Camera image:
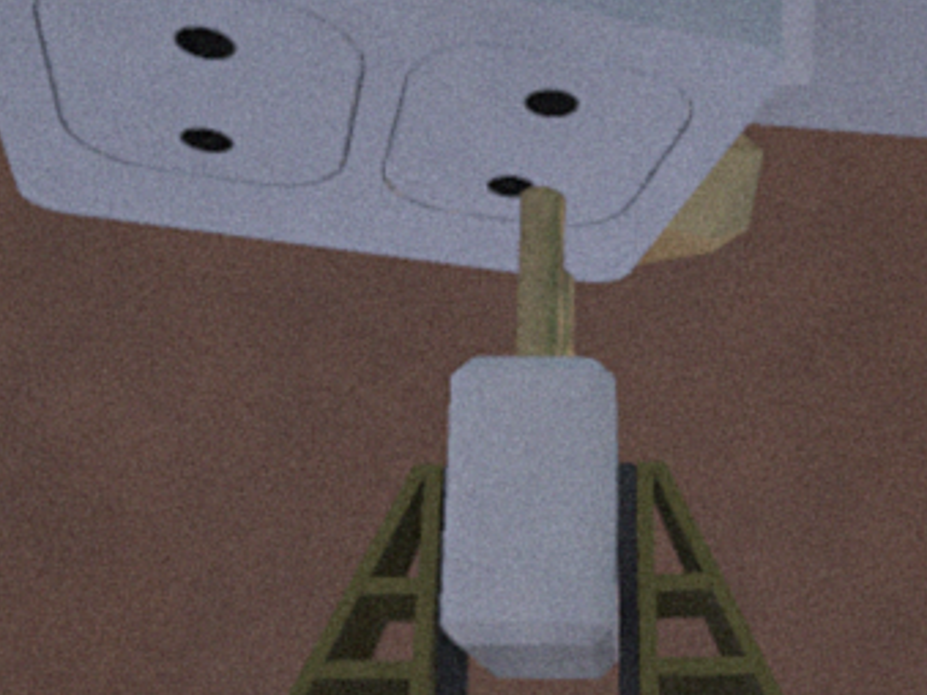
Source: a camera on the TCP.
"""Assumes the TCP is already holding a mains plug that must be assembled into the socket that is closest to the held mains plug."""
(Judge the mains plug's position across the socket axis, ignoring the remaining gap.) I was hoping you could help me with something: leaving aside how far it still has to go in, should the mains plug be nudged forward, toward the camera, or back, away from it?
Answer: back

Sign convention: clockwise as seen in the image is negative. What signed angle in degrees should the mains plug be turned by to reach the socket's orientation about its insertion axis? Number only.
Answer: -18

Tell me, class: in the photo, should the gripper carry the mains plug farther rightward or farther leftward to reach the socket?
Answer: It should carry it farther leftward.

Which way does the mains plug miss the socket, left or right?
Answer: right

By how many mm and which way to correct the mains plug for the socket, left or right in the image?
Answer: 2.3 mm left
